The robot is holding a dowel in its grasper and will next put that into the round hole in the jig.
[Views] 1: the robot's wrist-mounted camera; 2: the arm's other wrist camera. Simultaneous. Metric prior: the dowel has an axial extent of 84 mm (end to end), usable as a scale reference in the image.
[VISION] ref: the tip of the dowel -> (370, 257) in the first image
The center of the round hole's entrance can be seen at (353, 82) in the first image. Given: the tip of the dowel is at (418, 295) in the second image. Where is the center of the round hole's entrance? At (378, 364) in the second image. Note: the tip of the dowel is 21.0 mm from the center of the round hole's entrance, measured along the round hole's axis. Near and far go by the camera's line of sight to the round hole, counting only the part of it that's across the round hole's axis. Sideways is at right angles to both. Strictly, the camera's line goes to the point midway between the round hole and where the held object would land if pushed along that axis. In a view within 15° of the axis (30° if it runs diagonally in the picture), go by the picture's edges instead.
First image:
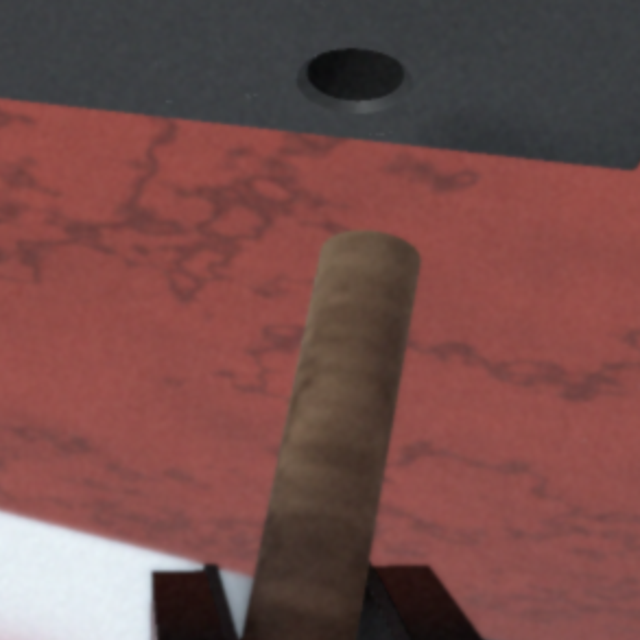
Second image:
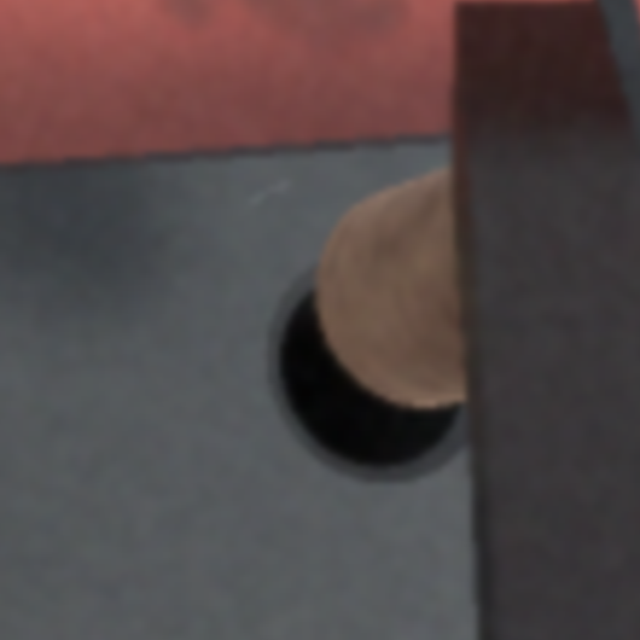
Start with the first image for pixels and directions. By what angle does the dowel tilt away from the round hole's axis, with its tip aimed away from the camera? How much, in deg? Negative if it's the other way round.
5
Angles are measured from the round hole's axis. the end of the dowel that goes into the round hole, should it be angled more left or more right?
left
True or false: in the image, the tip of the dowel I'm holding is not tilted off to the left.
True
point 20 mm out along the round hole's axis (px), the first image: (326, 243)
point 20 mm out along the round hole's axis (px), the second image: (503, 292)
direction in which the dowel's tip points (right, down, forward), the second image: [-0.23, 0.31, 0.92]
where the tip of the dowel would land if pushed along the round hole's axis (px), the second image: (296, 372)
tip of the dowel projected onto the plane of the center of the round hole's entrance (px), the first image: (396, 86)
